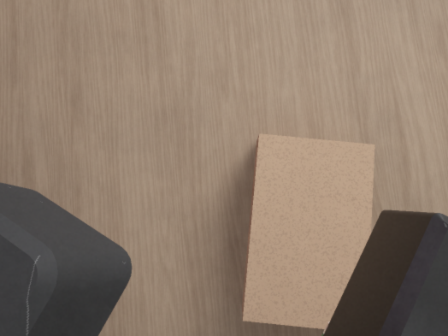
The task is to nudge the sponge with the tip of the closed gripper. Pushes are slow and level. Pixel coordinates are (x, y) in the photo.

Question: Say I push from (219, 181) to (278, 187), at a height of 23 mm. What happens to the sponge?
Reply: It slides, and turns clockwise by about 15° (seen from above).
